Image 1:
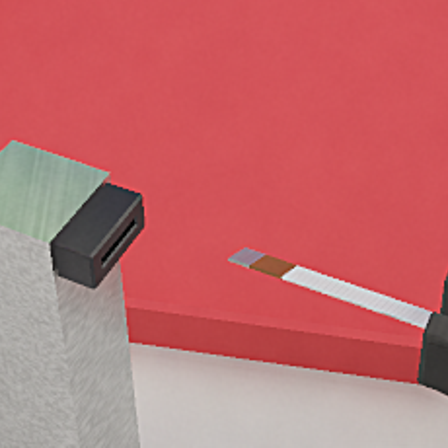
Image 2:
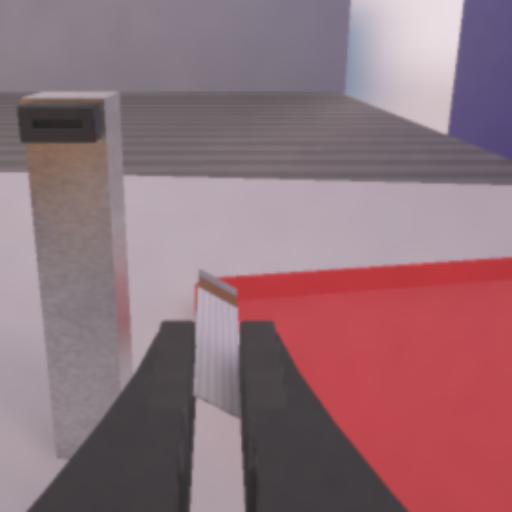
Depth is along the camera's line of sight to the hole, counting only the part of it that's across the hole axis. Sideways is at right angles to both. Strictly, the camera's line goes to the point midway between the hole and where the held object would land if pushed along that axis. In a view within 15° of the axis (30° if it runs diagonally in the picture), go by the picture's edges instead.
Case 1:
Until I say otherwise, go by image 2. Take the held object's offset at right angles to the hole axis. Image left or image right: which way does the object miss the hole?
Image right

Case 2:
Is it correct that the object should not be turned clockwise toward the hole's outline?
Yes

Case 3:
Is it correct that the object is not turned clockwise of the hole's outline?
No

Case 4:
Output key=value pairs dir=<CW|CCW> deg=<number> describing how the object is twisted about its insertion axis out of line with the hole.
dir=CW deg=30

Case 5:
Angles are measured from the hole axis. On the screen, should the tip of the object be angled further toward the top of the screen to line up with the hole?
No

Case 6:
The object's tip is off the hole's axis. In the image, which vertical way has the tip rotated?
Up

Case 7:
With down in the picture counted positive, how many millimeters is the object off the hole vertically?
29 mm

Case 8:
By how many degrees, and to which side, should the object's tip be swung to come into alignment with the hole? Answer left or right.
2 degrees, right

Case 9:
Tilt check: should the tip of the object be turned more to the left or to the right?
right

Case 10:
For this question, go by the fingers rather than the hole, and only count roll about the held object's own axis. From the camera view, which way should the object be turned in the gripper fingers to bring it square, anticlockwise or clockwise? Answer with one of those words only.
anticlockwise
